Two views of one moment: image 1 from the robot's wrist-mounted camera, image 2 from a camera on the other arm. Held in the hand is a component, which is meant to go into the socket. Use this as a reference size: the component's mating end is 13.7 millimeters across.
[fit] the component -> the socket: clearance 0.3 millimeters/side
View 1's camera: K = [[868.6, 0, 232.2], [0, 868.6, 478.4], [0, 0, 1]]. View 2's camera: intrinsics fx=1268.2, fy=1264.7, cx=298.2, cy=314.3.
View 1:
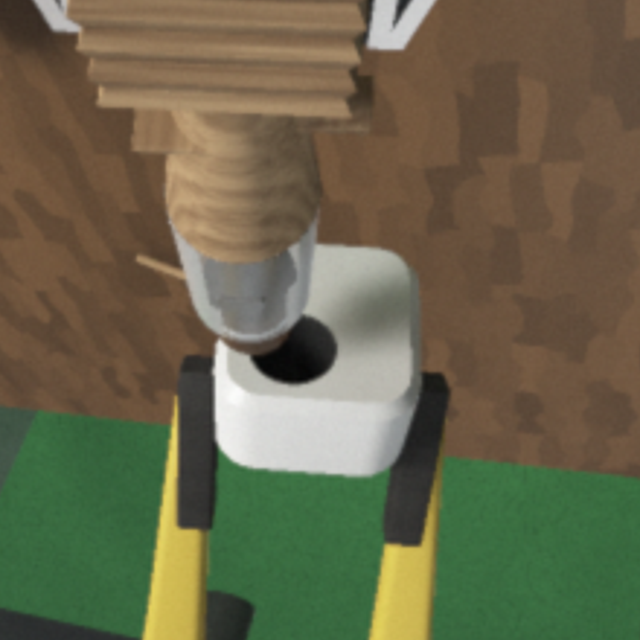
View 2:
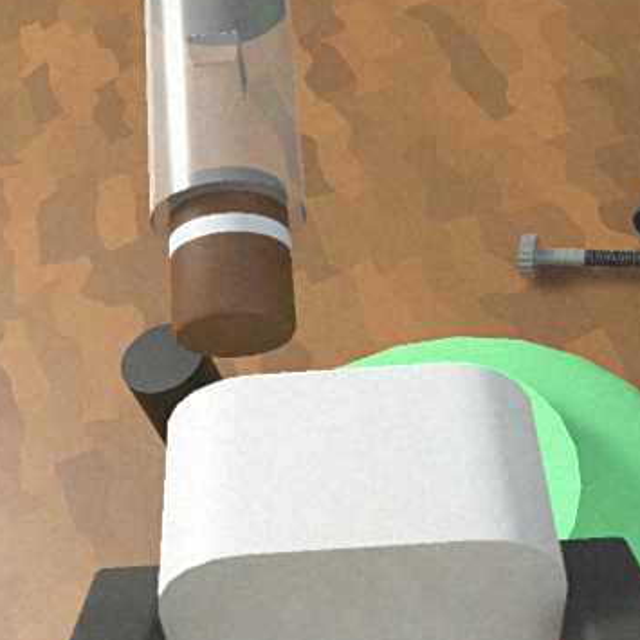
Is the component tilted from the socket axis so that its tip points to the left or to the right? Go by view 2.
right
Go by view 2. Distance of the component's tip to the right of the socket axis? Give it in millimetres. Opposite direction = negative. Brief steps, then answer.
Tip at [234, 335], socket at [305, 438]
Gap along the axis ≈ 12.3 mm
Pushed straight in, it lands at [233, 423]
Its miss has a component of 71.2 px to the left
Scale that way ≈ 9.64 px/mm
Offset = 71.2 / 9.64 = 7.4 mm
Answer: -7.4
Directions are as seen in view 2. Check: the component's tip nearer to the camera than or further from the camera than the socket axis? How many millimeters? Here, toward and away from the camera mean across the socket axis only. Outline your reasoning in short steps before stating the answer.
View 2: tip at [234, 335], socket at [305, 438]
View 1: tip at [252, 315], socket at [292, 348]
Let g be the gap along the axis, d the offset away from view 2's camera, and s the offset to the right in view 2
s ≈ -7.4 mm
In view 2 it looks 11.5 mm out along the axis: 0.79 g - 0.62 d - 0.02 s = 11.5
In view 1 it looks 4.7 mm out along the axis: 0.6 g + 0.8 d + 0.09 s = 4.7
Solving: g = 12.4 mm, d = -2.6 mm
Answer: nearer, 2.6 mm
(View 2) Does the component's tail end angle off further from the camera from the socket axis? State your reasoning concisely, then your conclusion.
Tip at [234, 335]
30 mm back along its center line: [222, 104]
If it were straight, that would be at [237, 161]
The difference has a component of 67.7 px nearer to the camera
At about 6.48 px/mm, that's 67.7 / 6.48 = 10.4 mm
Its tail end leans asin(10.4 / 30) = 20° that way, so its tip points further from the camera
Answer: no
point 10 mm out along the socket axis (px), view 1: [296, 312]
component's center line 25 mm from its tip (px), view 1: [248, 256]
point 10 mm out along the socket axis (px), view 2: [302, 366]
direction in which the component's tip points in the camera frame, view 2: [0.07, 0.92, -0.40]
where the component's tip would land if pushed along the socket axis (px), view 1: [251, 360]
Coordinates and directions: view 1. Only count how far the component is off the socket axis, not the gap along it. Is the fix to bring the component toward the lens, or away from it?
Away from the lens, 3.2 mm.
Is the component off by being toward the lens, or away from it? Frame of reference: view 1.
Toward the lens, 3.2 mm.
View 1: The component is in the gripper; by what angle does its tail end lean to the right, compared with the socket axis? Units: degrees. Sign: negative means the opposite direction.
-1
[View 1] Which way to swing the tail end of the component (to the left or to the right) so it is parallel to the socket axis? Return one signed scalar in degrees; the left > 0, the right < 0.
-1
